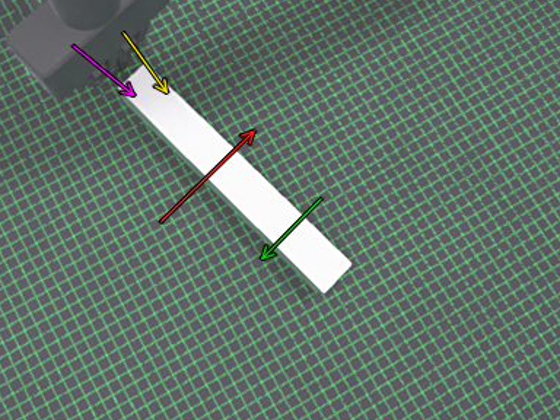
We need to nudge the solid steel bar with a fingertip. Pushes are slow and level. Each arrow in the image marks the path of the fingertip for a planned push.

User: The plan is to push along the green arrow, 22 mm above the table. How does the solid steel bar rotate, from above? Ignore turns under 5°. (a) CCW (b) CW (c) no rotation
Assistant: b
